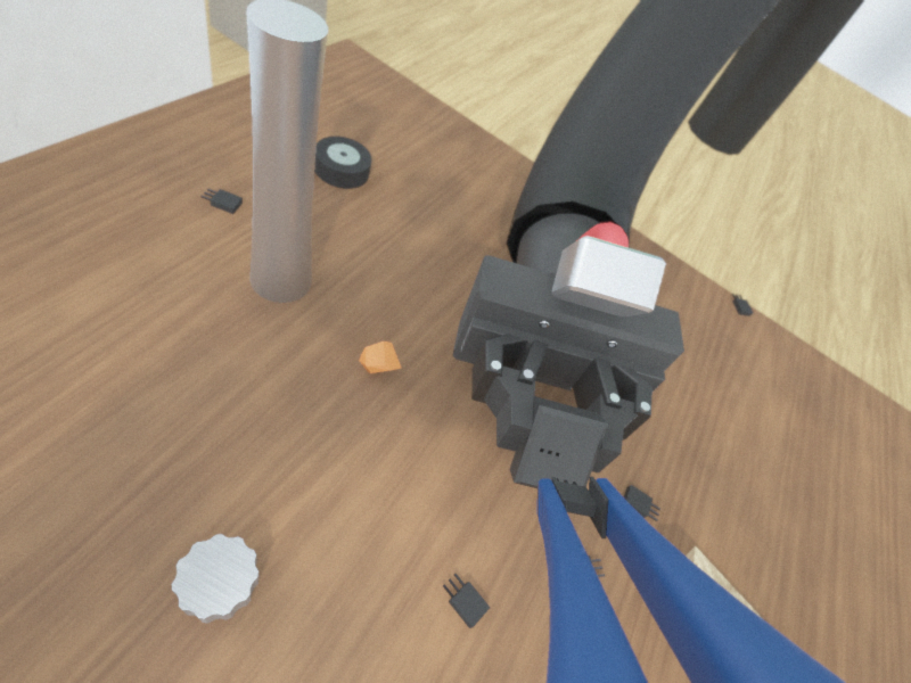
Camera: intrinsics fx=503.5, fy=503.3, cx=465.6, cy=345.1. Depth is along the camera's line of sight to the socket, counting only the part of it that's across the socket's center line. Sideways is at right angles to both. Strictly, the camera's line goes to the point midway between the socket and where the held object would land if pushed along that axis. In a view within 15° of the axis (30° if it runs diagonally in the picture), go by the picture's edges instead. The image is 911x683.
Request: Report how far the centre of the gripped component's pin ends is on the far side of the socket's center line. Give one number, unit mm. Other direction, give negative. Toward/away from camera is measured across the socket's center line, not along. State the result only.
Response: +1.5

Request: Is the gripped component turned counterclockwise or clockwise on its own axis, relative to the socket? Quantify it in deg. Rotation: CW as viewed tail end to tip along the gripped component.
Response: 3° counterclockwise

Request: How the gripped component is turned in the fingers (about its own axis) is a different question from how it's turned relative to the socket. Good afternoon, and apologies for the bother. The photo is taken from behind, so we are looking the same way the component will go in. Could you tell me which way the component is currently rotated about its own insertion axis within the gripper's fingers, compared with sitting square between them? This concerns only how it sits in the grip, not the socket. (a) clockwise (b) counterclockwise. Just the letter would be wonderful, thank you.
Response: a

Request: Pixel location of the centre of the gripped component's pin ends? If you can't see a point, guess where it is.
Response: (565, 481)

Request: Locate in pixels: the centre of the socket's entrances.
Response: (549, 452)

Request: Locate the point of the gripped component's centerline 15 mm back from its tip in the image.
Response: (575, 500)

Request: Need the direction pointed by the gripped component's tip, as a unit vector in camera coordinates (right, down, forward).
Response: [-0.05, -0.19, 0.98]

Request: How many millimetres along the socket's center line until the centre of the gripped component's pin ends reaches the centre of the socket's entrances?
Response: 24.0 mm

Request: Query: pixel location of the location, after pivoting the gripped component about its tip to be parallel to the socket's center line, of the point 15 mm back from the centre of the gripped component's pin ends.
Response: (575, 500)

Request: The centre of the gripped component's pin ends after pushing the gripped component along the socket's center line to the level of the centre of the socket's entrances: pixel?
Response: (551, 455)
